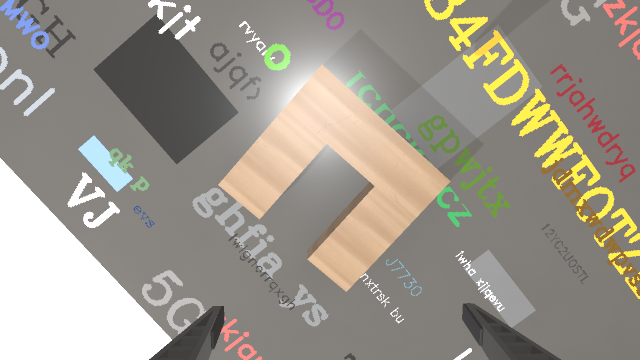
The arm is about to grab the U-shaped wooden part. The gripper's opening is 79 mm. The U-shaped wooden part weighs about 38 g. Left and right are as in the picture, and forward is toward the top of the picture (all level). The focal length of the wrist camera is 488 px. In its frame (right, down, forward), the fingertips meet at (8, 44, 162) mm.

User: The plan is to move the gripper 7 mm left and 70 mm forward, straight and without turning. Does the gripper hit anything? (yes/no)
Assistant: no

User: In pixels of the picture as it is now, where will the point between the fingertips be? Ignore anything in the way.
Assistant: (323, 98)

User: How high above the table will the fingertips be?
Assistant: 82 mm

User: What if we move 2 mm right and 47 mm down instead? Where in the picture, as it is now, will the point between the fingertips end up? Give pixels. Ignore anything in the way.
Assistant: (341, 263)

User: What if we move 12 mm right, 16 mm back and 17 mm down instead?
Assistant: (373, 332)

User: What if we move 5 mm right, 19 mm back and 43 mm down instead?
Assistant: (348, 307)

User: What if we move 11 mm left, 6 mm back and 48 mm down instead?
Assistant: (310, 277)
